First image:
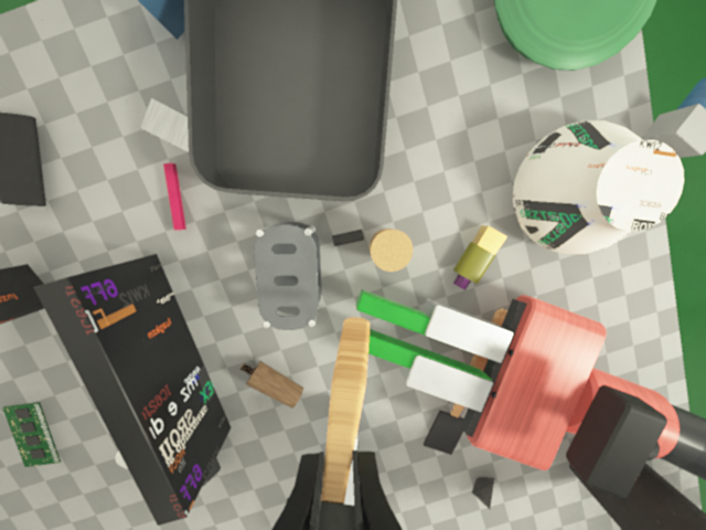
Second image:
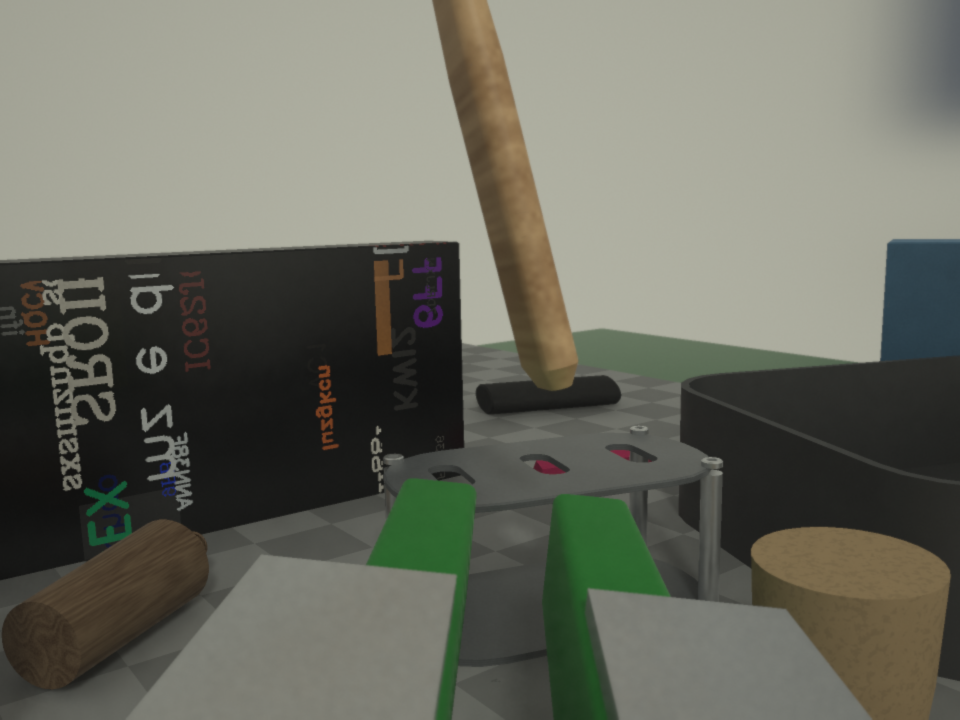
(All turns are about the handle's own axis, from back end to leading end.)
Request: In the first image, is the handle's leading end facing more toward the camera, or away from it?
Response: Away
